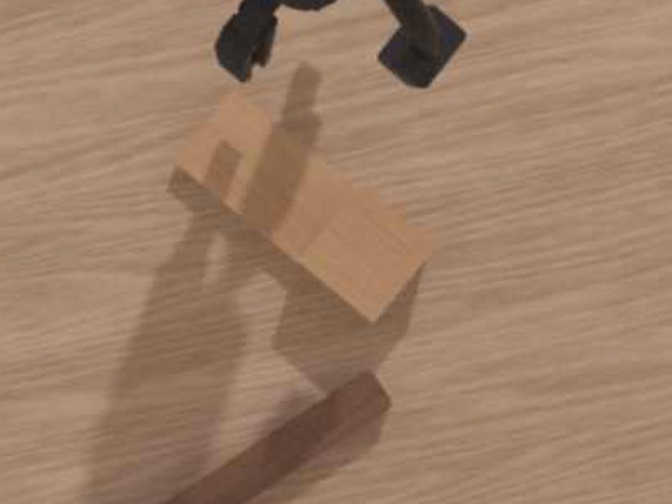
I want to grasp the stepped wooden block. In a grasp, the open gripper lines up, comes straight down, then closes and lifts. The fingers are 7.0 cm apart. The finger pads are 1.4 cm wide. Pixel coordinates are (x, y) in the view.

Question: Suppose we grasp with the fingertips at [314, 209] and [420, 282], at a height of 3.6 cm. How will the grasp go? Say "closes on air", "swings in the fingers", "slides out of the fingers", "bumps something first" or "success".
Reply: success
